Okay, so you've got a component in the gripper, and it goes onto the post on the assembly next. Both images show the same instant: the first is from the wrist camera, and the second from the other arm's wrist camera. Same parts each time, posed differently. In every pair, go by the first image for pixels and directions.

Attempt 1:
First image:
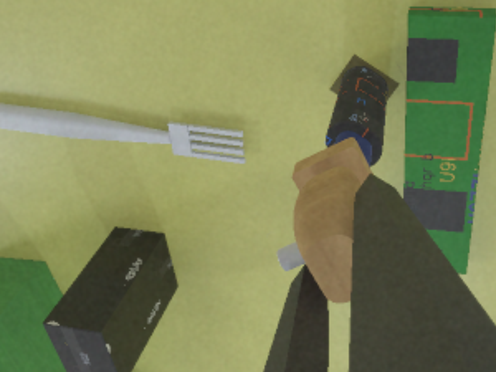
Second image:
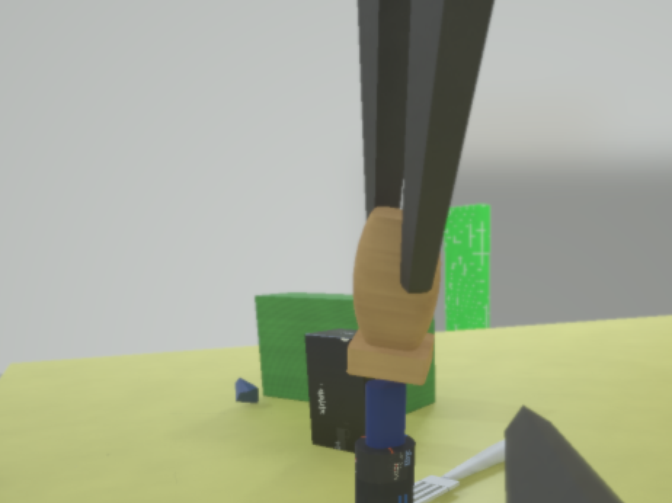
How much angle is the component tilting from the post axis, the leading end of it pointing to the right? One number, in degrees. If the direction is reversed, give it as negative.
-4.1
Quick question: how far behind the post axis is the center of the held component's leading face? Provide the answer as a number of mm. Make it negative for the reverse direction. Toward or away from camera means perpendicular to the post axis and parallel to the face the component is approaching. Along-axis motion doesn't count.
0
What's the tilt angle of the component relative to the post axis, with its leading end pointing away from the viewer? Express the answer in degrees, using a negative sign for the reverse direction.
8.2
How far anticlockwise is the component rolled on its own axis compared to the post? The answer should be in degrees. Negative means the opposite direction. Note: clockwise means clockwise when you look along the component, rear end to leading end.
-30.7
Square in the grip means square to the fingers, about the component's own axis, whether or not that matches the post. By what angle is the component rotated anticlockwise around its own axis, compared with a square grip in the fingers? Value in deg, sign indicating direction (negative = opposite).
-30.7
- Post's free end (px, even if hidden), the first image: [348, 176]
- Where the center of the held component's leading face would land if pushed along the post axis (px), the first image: [343, 174]

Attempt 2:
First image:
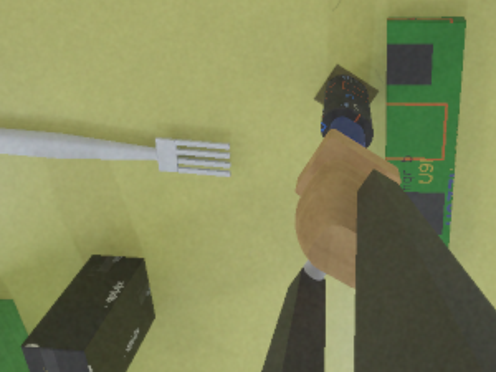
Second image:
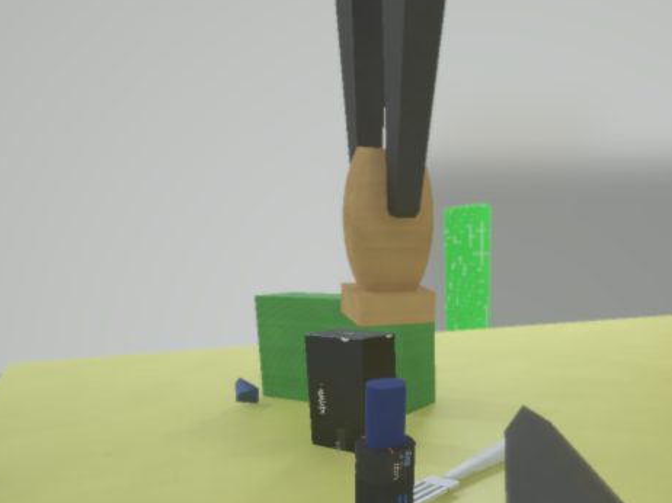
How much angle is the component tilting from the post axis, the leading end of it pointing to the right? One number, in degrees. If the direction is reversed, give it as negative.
-0.1
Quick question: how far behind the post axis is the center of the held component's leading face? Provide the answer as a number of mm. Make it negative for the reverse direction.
0
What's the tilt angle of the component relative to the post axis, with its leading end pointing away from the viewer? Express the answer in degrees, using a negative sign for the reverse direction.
-0.4
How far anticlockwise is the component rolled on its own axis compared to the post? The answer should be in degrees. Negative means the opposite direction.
0.0
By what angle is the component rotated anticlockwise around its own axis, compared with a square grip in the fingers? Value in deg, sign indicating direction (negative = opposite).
0.0
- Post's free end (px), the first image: [347, 150]
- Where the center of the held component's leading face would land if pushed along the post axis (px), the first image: [347, 150]

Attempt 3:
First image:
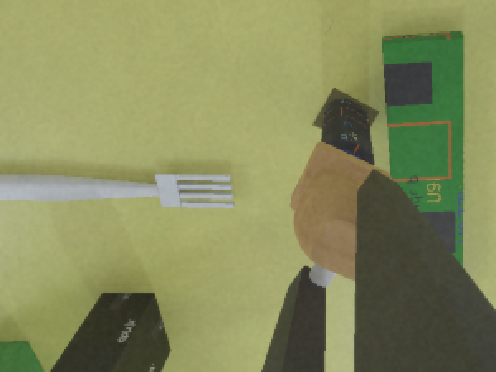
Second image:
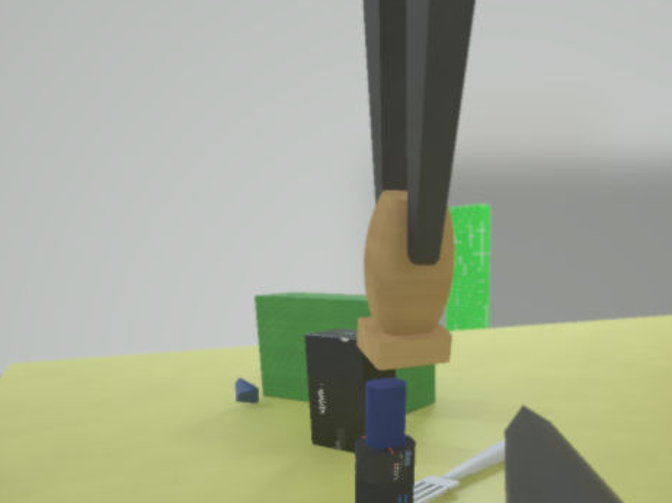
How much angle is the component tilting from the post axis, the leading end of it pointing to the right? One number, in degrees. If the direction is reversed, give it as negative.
-3.5
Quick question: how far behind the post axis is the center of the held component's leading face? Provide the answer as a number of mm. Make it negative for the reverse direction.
-5
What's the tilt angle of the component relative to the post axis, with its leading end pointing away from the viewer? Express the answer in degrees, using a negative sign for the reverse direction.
6.0
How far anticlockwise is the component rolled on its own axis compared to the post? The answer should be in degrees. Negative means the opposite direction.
2.3
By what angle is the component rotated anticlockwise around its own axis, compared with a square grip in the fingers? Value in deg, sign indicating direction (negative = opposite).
6.6
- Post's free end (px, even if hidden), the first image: [346, 186]
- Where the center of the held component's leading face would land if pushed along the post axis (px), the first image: [340, 172]

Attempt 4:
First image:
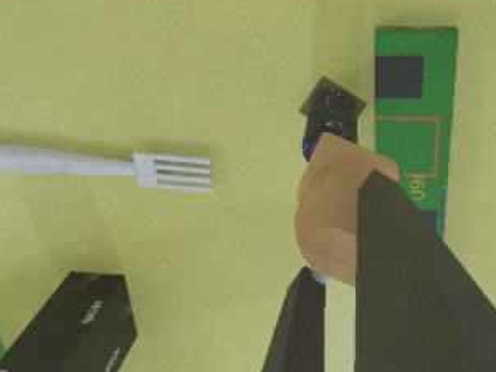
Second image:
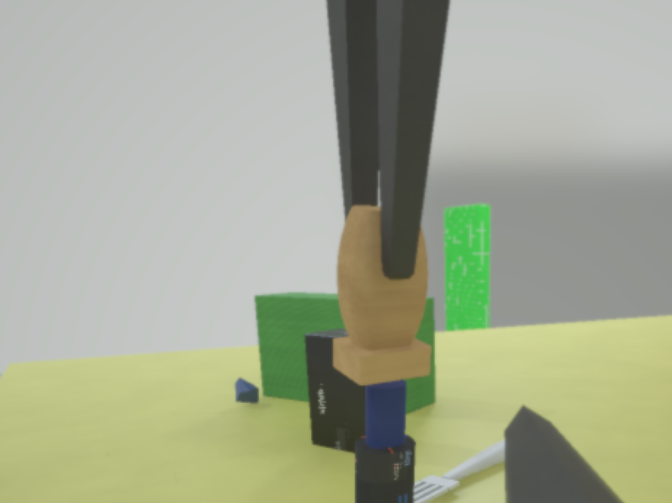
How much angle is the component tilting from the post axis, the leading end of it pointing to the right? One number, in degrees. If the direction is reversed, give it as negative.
0.0
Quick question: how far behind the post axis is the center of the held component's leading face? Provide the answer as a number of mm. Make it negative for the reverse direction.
-3
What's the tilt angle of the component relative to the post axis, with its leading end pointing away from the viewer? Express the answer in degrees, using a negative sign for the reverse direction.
0.0
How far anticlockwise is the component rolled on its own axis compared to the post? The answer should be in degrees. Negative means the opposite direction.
8.7
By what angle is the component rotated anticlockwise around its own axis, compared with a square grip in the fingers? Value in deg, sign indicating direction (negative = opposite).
8.7
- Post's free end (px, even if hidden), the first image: [328, 174]
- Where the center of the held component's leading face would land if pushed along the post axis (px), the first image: [347, 167]

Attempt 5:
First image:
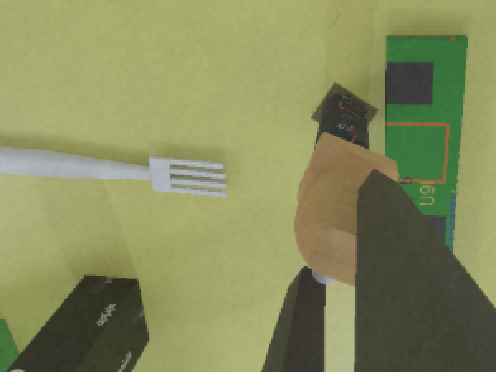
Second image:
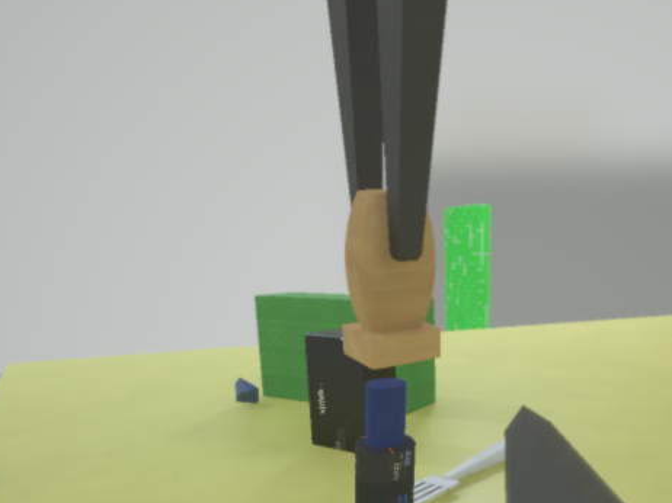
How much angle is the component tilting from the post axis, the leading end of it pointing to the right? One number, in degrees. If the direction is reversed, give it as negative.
-1.2
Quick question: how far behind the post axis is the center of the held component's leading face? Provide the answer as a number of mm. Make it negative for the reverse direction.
-4
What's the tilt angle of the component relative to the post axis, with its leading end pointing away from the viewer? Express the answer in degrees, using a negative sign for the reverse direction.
-1.7
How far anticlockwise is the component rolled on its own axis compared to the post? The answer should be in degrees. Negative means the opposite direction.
9.7
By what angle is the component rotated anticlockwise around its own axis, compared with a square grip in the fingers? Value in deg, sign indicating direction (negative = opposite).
9.7
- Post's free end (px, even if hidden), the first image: [340, 174]
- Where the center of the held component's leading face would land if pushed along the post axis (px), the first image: [347, 163]

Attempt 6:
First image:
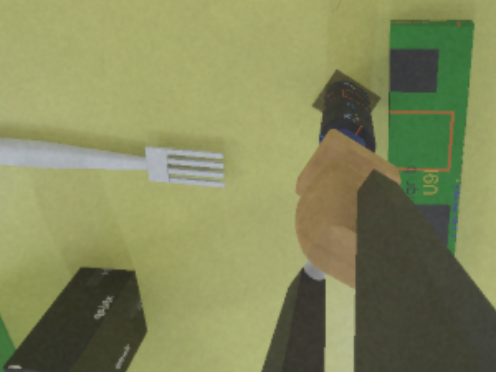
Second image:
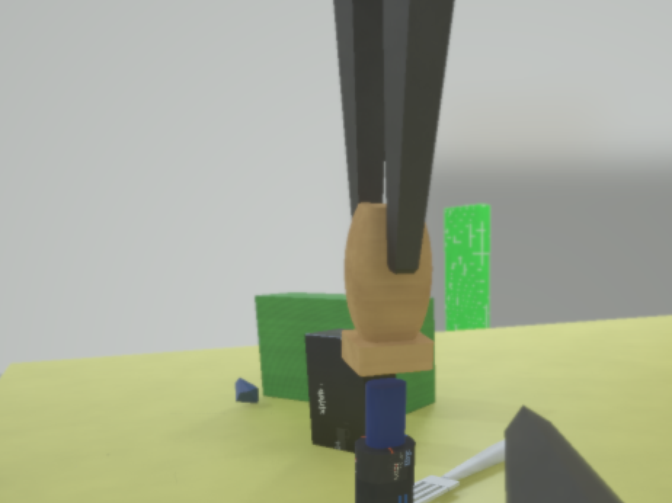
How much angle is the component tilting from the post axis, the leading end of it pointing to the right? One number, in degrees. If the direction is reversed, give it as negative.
0.0
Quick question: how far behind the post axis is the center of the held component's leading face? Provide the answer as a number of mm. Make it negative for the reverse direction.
0
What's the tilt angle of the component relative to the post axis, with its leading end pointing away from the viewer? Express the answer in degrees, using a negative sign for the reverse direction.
0.0
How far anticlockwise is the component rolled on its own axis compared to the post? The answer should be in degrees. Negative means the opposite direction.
0.0
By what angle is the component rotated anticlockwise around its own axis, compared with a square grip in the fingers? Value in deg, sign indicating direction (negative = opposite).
0.0
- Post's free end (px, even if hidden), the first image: [347, 166]
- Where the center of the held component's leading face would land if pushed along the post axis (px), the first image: [347, 166]
